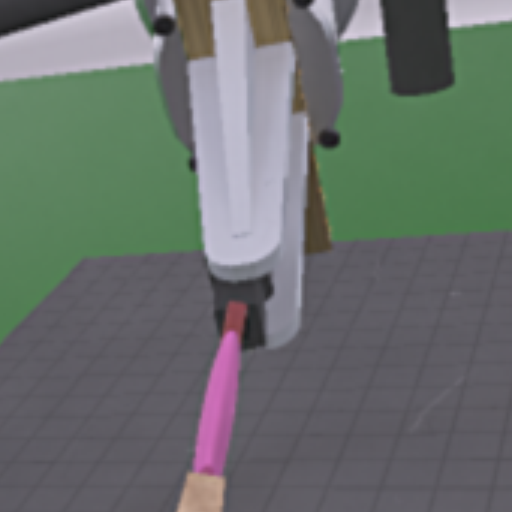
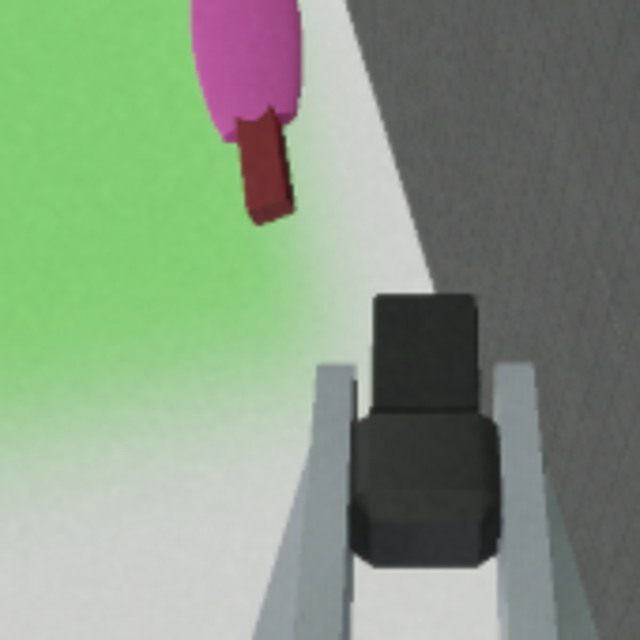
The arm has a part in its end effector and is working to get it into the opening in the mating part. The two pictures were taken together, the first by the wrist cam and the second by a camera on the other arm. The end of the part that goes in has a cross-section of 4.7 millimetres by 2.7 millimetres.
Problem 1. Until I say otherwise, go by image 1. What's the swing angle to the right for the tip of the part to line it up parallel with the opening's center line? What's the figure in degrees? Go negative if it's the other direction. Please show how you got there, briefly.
Tip at (235, 315)
30 mm back along its center line: (215, 425)
If it were straight, that would be at (236, 452)
The difference has a component of 20.2 px to the left
At about 7.51 px/mm, that's 20.2 / 7.51 = 2.7 mm
Its rear end leans asin(2.7 / 30) = 5° that way, so its tip points to the right
Answer: -5
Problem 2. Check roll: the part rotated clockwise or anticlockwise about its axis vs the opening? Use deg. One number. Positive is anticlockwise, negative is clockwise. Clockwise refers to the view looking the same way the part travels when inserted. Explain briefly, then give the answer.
Across its tip, its midline runs from (226, 313) to (244, 316)
Matched to the opening, that would run from (227, 316) to (244, 314)
So it's rolled about 19° clockwise
Answer: -19
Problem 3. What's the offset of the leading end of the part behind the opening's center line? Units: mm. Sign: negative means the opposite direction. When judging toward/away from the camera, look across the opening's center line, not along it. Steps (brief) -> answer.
Image 1: tip at (235, 315), opening at (240, 328)
Image 2: tip at (271, 212), opening at (425, 321)
Let g be the gap along the axis, d the offset away from image 1's camera, and s the offset to the right in image 1
s ≈ -0.7 mm
In image 1 it looks -2.1 mm out along the axis: 0.62 g + 0.78 d = -2.1
In image 2 it looks -15.4 mm across the axis (right is positive): 0.98 d + 0.2 s = -15.4
Solving: g = 16.2 mm, d = -15.6 mm
Answer: -15.6
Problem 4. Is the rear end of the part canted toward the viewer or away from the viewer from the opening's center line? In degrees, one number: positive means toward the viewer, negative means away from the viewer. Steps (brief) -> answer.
Tip at (235, 315)
30 mm back along its center line: (215, 425)
If it were straight, that would be at (236, 452)
The difference has a component of 24.8 px toward the viewer
At about 5.48 px/mm, that's 24.8 / 5.48 = 4.5 mm
Its rear end leans asin(4.5 / 30) = 9° that way, so its tip points away from the viewer
Answer: 9
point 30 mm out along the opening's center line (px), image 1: (241, 452)
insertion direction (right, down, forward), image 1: [0.02, -0.66, 0.75]
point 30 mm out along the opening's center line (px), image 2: (424, 103)
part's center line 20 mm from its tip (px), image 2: (252, 74)
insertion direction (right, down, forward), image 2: [0.00, 0.70, -0.72]
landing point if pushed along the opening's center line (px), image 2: (260, 337)
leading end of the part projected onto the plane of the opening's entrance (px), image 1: (235, 252)
